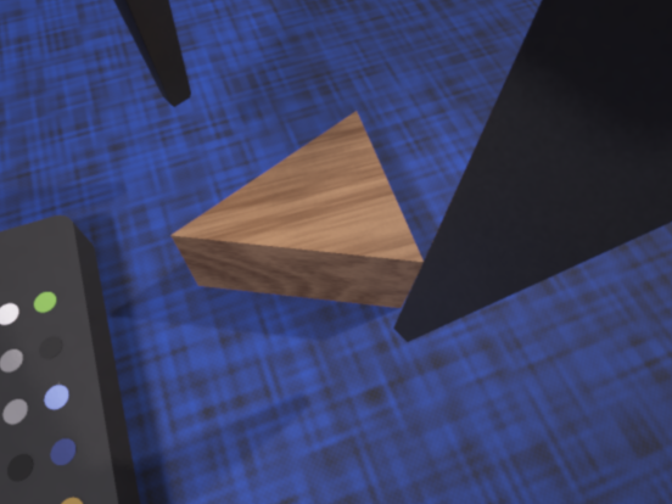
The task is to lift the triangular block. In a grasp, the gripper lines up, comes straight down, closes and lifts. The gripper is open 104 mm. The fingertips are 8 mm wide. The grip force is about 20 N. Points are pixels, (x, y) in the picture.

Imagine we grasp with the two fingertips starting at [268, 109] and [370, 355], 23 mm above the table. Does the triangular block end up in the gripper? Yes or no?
Yes
